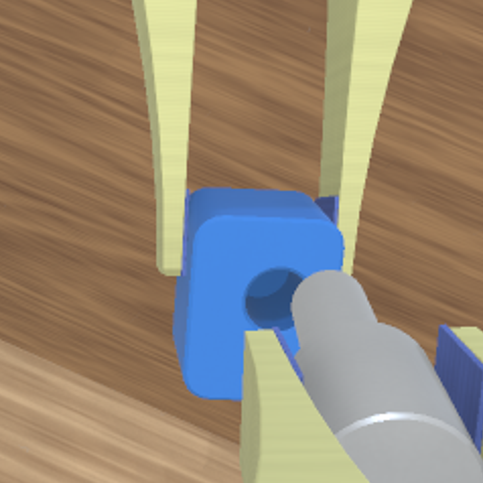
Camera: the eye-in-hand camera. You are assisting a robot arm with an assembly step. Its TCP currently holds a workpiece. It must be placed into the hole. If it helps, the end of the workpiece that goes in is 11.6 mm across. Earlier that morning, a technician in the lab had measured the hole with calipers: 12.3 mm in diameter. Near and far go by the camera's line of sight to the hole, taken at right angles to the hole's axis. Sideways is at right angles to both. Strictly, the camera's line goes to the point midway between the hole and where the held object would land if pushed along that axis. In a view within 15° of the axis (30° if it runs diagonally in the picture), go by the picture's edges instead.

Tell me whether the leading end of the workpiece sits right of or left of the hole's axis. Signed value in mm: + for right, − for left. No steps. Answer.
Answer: 6.9

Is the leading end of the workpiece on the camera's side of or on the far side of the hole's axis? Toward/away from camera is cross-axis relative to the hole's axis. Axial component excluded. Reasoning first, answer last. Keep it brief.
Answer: Tip at [328, 305], hole at [278, 302]
Gap along the axis ≈ 34.0 mm
Pushed straight in, it lands at [290, 250]
Its miss has a component of 37.8 px towards the camera
Scale that way ≈ 5.06 px/mm
Offset = 37.8 / 5.06 = 7.5 mm
Answer: camera's side

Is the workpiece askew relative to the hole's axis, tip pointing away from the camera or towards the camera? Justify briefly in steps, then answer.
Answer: Tip at [328, 305]
50 mm back along its center line: [372, 434]
If it were straight, that would be at [417, 435]
The difference has a component of 22.2 px towards the camera
At about 7.62 px/mm, that's 22.2 / 7.62 = 2.9 mm
Its back end leans asin(2.9 / 50) = 3° that way, so its tip points away from the camera
Answer: away

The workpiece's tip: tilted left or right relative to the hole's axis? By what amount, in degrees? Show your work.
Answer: Tip at [328, 305]
50 mm back along its center line: [372, 434]
If it were straight, that would be at [417, 435]
The difference has a component of 37.9 px left
At about 8.75 px/mm, that's 37.9 / 8.75 = 4.3 mm
Its back end leans asin(4.3 / 50) = 5° that way, so its tip points right
Answer: right, 5°

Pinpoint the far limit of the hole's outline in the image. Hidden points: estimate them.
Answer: [294, 327]

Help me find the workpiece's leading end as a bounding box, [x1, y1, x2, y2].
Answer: [291, 270, 366, 340]

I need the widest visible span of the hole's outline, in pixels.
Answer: 66 px

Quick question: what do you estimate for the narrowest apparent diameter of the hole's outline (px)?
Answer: 61 px

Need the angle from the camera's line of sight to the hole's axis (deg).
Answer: 20°

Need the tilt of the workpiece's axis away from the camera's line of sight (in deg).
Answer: 18°
